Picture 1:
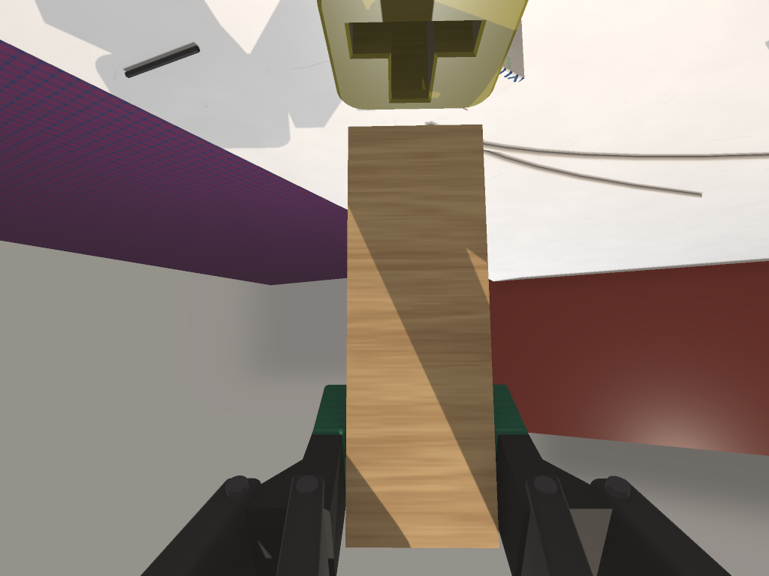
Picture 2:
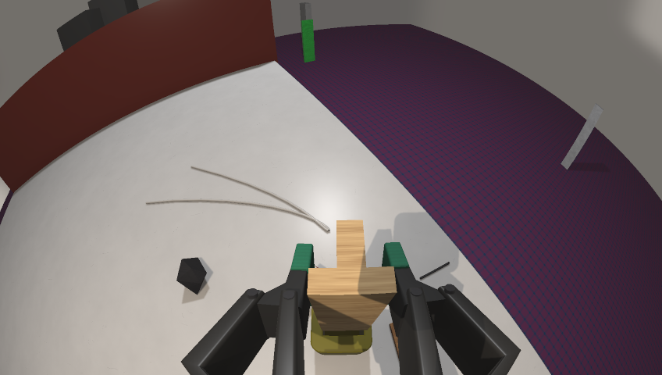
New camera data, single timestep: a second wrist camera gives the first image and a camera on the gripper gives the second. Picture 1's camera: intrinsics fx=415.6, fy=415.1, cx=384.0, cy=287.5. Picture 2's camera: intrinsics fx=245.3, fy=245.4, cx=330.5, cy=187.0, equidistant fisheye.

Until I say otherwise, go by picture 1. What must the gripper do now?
It's lined up and straight, so guide it straight in.
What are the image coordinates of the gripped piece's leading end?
(412, 155)
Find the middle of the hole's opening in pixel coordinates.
(412, 68)
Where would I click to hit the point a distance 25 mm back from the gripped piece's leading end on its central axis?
(413, 230)
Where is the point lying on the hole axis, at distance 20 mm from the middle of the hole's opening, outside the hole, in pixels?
(412, 124)
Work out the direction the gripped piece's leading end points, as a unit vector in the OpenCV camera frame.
[-0.01, -0.99, 0.13]
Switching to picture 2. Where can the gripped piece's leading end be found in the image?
(344, 309)
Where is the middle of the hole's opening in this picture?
(343, 316)
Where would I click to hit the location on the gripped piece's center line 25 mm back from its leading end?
(345, 302)
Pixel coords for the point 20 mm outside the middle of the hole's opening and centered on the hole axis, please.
(343, 312)
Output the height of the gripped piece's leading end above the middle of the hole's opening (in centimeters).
3.07
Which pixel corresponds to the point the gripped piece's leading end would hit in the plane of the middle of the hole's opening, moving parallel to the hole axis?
(343, 316)
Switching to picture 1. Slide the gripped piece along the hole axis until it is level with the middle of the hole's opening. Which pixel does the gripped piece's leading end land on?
(411, 68)
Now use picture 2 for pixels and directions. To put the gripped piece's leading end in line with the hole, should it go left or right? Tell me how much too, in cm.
0.04 cm left
